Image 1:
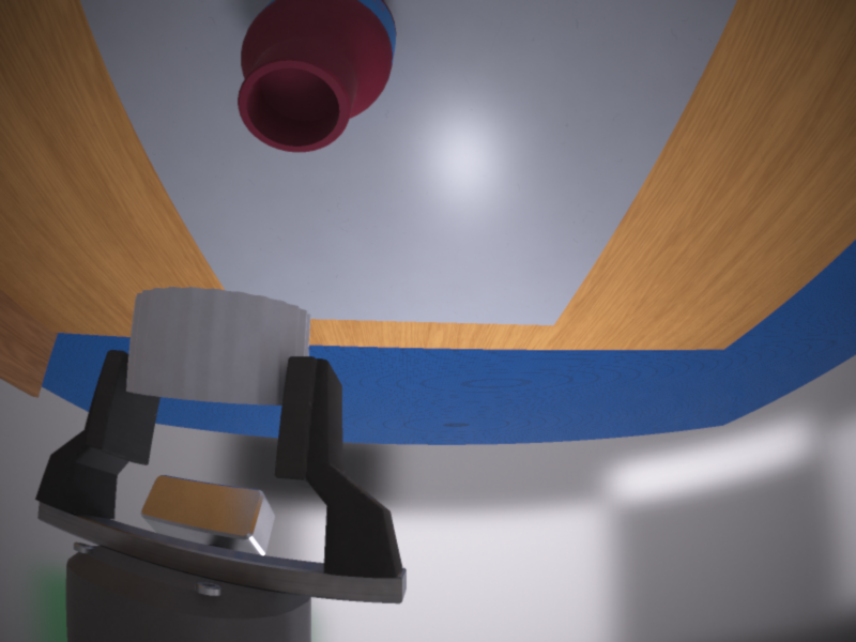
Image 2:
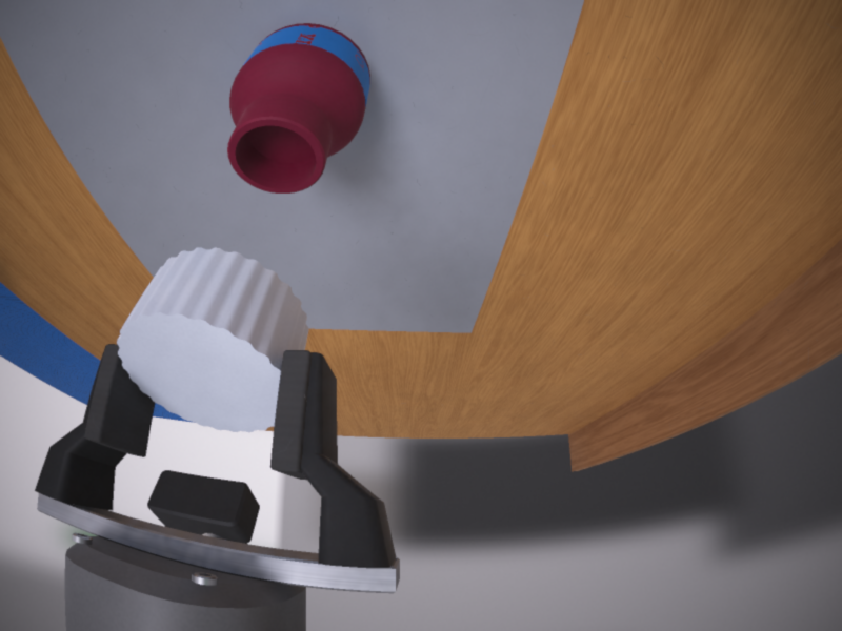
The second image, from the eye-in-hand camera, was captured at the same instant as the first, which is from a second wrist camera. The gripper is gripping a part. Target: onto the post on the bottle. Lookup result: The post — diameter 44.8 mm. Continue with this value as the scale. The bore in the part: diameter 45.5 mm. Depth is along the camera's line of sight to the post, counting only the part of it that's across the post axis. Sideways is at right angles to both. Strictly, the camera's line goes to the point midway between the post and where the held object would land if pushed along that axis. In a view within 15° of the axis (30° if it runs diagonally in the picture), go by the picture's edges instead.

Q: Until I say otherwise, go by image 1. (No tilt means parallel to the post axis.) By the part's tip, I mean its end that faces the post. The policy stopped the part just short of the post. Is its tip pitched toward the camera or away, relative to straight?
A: Its tip is pitched toward the camera.
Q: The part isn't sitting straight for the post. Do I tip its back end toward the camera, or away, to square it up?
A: Toward
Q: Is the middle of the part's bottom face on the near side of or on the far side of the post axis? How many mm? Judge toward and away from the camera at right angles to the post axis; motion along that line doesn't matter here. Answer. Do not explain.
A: Far side, 10.7 mm
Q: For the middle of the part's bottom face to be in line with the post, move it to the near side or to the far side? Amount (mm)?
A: Near side, 10.7 mm
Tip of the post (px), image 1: (292, 109)
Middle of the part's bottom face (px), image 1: (222, 310)
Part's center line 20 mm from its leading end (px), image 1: (217, 382)
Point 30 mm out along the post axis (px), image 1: (271, 158)
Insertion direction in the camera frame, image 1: [0.00, -0.88, 0.47]
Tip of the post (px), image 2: (275, 159)
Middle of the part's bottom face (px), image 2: (227, 317)
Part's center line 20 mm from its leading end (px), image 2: (205, 370)
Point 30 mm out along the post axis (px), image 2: (257, 209)
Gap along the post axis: 81.8 mm
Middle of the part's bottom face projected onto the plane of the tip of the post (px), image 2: (282, 141)
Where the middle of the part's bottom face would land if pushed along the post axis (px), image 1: (283, 129)
